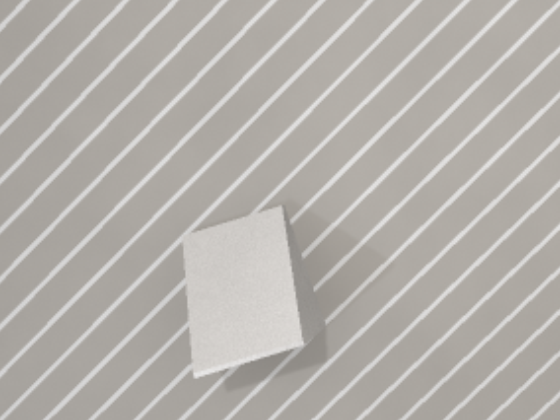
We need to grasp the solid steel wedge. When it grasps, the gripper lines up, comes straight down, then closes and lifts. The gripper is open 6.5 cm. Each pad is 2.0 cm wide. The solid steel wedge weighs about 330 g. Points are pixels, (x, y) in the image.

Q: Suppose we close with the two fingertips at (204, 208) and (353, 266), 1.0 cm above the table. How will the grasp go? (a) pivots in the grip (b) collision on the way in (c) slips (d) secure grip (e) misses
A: c
